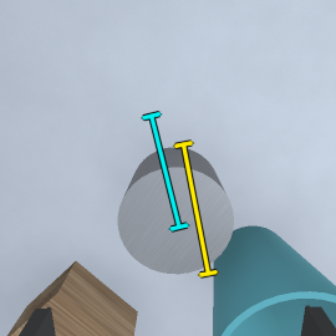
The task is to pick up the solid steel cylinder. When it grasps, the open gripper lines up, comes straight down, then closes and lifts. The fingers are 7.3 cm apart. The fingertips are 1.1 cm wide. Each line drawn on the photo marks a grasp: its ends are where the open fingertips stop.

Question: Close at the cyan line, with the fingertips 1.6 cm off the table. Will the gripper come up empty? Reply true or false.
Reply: true
